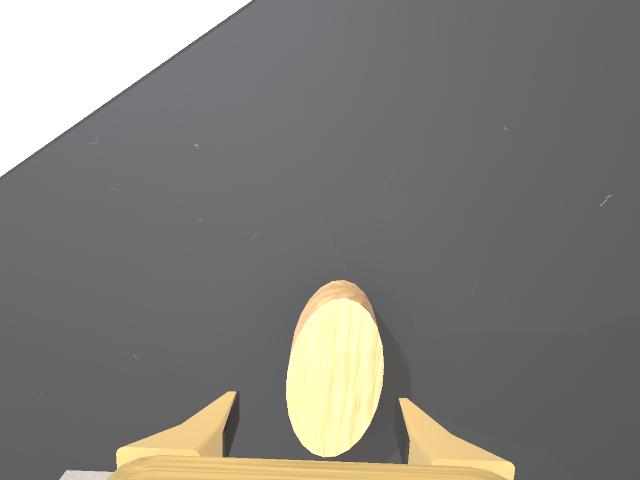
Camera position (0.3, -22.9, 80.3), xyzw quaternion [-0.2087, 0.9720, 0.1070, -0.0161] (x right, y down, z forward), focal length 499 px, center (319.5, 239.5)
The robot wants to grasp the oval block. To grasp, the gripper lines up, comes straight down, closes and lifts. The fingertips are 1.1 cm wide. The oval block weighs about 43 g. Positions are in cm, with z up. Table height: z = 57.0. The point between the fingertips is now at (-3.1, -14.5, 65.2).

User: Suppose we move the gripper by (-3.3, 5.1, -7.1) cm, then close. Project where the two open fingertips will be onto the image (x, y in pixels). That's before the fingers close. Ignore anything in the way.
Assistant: (286, 437) and (390, 441)

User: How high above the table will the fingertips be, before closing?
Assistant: 1.2 cm

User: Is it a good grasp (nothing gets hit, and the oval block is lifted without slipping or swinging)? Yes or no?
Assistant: No
